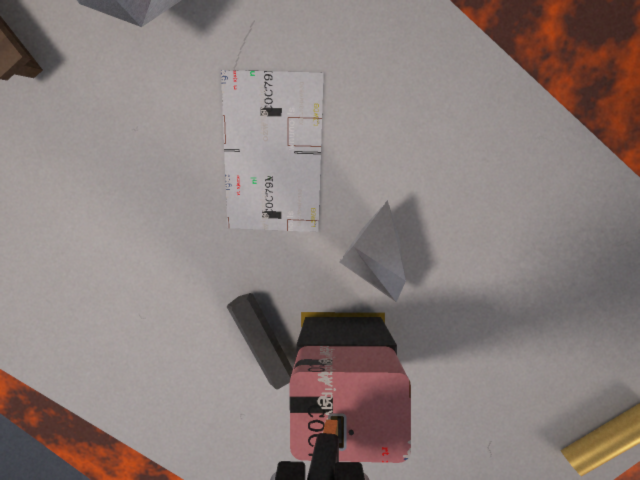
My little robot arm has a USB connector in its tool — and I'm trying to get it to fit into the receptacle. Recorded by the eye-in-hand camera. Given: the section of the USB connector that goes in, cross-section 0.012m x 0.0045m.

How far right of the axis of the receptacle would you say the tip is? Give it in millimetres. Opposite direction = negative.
-2.1

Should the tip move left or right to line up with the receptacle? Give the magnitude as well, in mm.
2.1 mm right
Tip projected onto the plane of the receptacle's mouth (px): (331, 427)

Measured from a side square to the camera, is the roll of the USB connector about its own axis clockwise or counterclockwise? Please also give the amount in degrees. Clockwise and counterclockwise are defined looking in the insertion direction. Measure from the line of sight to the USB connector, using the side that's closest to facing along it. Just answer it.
9 degrees counterclockwise
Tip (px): (331, 434)

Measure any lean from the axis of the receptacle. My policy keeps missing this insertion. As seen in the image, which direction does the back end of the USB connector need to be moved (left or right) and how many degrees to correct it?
Right, 6 degrees

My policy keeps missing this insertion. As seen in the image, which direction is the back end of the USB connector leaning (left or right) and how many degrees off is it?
Left, 6 degrees
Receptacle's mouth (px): (337, 431)

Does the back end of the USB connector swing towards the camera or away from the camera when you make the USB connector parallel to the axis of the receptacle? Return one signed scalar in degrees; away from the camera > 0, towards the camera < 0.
-4

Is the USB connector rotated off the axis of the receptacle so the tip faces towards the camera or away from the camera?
Towards
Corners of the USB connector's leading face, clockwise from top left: (325, 418), (337, 419), (337, 450), (325, 449)

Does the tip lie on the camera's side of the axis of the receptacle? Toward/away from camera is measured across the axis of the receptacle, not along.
Yes
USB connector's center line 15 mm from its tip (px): (327, 463)
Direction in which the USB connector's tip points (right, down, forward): [0.15, -0.10, 0.98]
